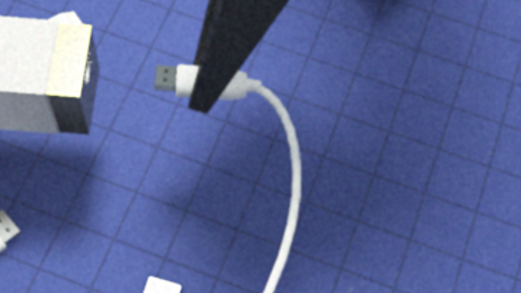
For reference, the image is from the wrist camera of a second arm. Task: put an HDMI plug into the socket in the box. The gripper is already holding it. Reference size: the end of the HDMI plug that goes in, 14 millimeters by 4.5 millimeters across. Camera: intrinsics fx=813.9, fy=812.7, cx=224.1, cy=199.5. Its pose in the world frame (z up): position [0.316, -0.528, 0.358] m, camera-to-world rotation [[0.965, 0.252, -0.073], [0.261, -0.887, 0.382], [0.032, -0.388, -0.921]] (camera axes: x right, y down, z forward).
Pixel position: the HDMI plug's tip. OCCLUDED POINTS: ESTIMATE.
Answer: [155, 79]

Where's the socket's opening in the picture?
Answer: [88, 68]

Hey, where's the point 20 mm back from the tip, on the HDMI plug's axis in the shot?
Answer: [203, 82]

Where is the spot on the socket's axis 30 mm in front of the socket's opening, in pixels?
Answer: [161, 74]

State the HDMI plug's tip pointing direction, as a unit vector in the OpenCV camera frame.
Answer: [-1.00, -0.06, -0.04]

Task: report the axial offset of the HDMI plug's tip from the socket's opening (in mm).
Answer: 27.4

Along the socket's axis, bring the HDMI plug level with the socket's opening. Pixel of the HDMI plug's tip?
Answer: [89, 73]

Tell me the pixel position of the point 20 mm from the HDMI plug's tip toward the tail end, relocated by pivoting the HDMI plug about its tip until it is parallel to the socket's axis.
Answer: [203, 83]

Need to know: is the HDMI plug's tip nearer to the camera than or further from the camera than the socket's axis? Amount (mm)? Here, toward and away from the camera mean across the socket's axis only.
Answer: Hard to tell from this view: somewhere between 6.0 mm nearer and 8.0 mm further. A closer look or another angle would help.

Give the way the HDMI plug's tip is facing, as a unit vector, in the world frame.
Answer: [-0.97, -0.22, 0.03]

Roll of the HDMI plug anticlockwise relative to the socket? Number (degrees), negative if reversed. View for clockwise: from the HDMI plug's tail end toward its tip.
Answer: -24

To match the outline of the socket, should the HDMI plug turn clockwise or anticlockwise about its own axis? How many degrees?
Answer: 24° anticlockwise

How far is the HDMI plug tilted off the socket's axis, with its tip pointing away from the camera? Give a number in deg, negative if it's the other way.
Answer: -2
